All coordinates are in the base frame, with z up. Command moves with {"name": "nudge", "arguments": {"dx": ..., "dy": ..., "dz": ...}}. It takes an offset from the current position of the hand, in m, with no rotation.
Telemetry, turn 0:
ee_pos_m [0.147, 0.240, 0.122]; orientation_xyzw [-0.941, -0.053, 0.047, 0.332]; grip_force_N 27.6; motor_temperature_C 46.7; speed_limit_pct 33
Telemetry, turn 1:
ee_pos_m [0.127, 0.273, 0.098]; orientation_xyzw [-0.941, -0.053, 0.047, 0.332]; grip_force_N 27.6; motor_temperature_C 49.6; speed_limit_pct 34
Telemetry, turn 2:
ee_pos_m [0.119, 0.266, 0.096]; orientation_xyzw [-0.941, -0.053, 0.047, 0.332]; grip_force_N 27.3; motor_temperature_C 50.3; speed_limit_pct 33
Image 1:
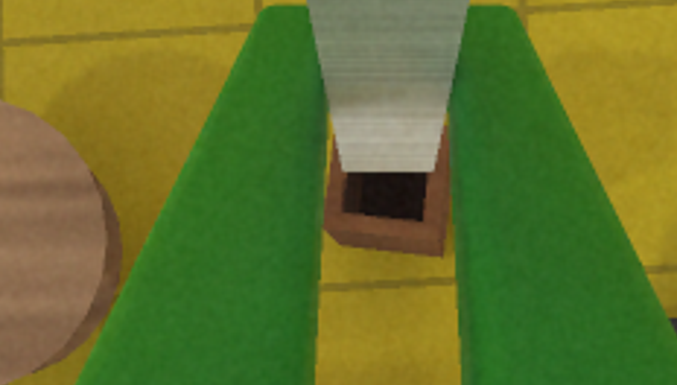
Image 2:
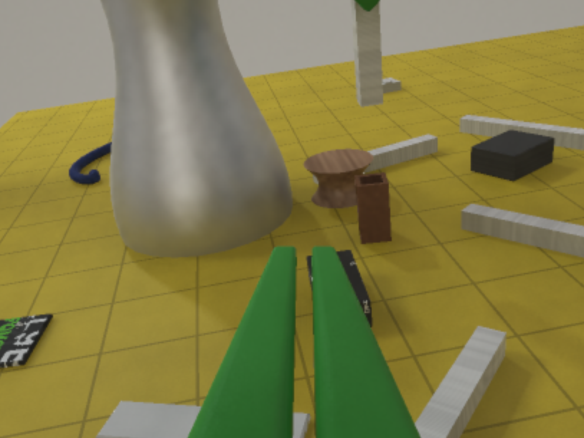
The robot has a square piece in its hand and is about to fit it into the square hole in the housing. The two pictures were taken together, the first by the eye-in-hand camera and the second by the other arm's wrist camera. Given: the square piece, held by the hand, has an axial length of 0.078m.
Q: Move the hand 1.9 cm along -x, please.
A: {"name": "nudge", "arguments": {"dx": -0.019, "dy": 0.000, "dz": 0.000}}

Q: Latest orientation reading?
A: [-0.941, -0.053, 0.047, 0.332]
